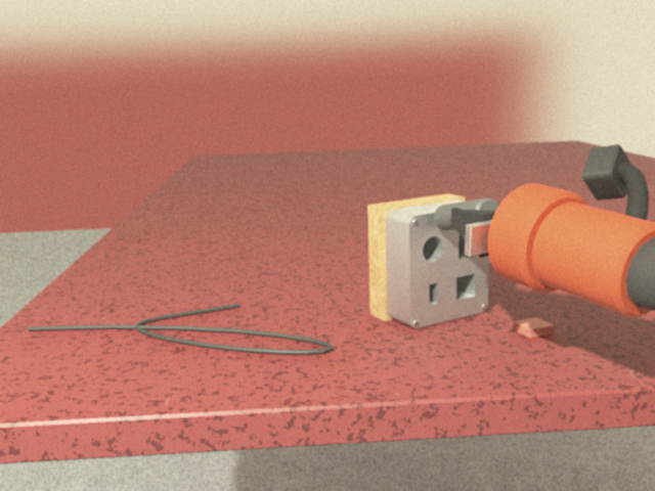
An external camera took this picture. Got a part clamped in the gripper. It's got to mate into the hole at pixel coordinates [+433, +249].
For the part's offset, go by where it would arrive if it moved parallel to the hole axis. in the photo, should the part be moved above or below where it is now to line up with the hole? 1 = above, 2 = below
2
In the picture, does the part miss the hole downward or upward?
It misses upward in the picture.
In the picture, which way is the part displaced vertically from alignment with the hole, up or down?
Up
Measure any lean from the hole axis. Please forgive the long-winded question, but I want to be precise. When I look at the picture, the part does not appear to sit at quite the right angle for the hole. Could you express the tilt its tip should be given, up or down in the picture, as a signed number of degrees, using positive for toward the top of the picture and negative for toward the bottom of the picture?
+8°
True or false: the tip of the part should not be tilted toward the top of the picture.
False
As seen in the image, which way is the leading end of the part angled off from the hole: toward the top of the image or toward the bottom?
bottom
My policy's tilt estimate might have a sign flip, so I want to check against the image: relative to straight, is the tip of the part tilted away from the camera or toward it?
The tip is tilted away from the camera.
